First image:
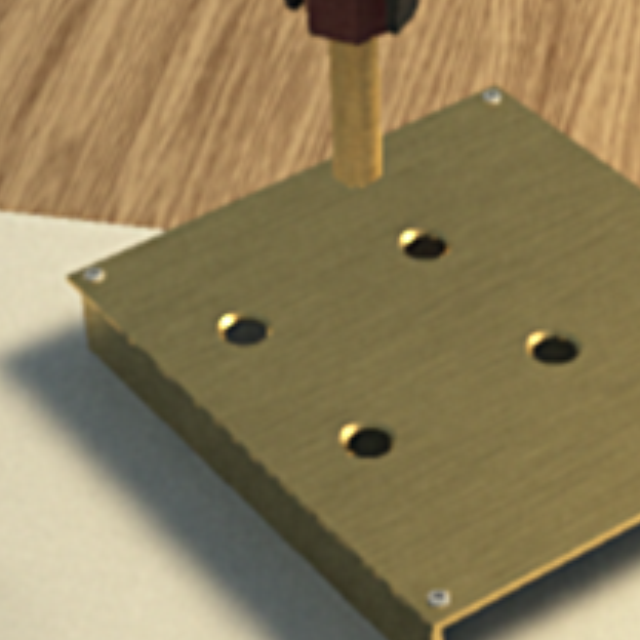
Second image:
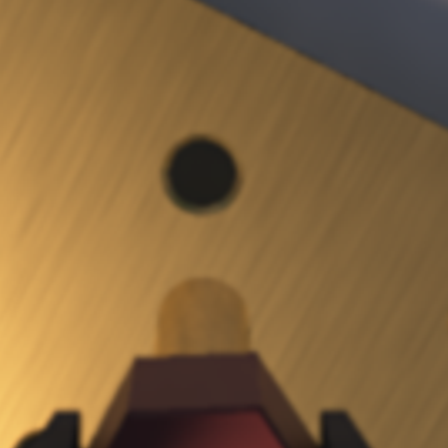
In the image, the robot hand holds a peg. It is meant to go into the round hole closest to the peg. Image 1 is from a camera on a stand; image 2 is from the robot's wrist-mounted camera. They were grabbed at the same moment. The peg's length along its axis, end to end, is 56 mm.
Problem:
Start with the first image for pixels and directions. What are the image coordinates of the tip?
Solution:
[357, 174]
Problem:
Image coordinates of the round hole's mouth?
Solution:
[368, 439]
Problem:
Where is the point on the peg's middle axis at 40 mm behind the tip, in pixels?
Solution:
[352, 21]
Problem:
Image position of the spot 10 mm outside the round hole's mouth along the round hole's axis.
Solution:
[367, 408]
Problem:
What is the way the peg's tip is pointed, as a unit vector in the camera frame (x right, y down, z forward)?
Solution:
[0.06, 0.73, 0.68]
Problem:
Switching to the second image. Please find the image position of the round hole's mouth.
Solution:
[202, 174]
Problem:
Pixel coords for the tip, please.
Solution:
[203, 319]
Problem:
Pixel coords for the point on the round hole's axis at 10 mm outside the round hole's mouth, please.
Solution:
[202, 188]
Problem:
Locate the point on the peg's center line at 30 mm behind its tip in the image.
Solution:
[201, 410]
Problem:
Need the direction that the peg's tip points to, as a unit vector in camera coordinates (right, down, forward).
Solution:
[0.01, -0.16, 0.99]
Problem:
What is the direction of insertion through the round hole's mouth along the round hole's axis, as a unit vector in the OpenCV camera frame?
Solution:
[0.00, -0.16, 0.99]
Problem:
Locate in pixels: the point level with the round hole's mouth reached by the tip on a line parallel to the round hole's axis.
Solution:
[202, 172]
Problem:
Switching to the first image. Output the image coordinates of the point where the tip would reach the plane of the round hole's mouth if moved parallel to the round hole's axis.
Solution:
[368, 440]
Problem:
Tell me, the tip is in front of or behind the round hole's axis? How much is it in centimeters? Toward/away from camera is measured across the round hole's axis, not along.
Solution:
In front, 0.03 cm
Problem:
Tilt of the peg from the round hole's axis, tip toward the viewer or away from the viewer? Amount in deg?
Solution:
0 deg
